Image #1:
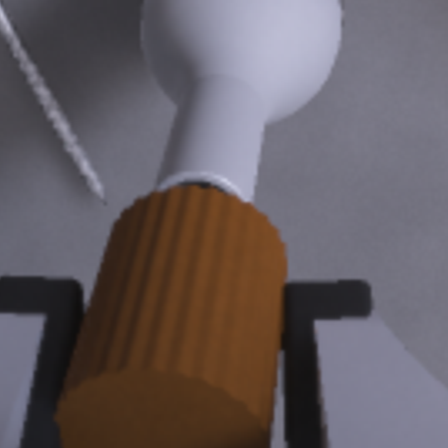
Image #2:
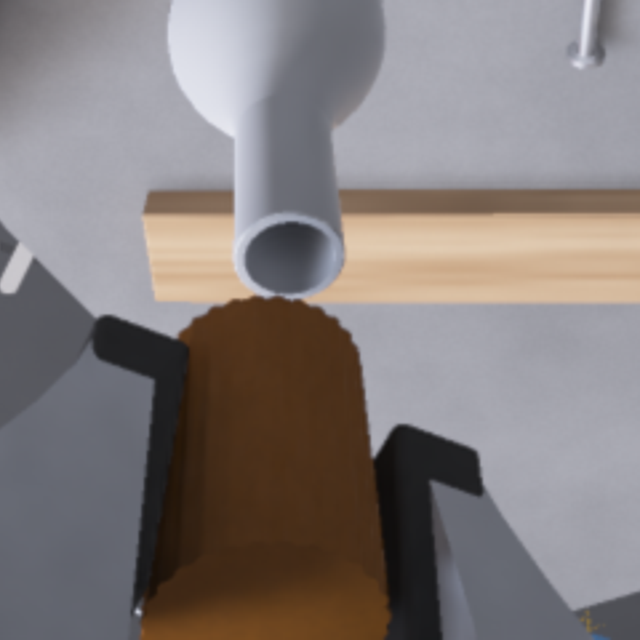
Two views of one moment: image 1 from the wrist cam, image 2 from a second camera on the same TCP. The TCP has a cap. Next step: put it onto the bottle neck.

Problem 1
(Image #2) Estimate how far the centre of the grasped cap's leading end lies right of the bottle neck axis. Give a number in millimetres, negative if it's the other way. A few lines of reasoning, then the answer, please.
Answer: Leading end at (263, 372), bottle neck at (289, 258)
Gap along the axis ≈ 11.1 mm
Pushed straight on, it lands at (261, 281)
Its miss has a component of 29.6 px left
Scale that way ≈ 10.96 px/mm
Offset = 29.6 / 10.96 = 2.7 mm
So: -2.7
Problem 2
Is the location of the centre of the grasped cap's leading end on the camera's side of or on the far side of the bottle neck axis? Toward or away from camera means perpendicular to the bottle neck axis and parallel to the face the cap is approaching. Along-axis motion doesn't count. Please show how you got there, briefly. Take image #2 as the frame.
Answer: Image #2: leading end at (263, 372), bottle neck at (289, 258)
Image #1: leading end at (197, 257), bottle neck at (199, 213)
Let g be the gap along the axis, d the offset away from image #2's camera, and s the offset to the right in image #2
s ≈ -2.7 mm
In image #2 it looks 9.0 mm out along the axis: 0.65 g + 0.76 d + 0.01 s = 9.0
In image #1 it looks 4.0 mm out along the axis: 0.61 g - 0.63 d + 0.47 s = 4.0
Solving: g = 11.1 mm, d = 2.4 mm
So: far side
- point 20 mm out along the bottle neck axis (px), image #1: (168, 349)
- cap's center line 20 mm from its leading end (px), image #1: (165, 418)
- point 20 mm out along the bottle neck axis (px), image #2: (299, 435)
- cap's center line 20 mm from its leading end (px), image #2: (265, 593)
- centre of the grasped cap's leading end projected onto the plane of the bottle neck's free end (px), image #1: (212, 187)
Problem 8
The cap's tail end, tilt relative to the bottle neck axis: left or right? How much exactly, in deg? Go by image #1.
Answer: right, 1°
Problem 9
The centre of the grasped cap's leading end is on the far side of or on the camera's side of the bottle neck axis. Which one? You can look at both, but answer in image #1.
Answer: camera's side
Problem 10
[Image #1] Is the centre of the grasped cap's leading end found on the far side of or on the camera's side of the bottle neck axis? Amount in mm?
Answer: camera's side, 3.6 mm
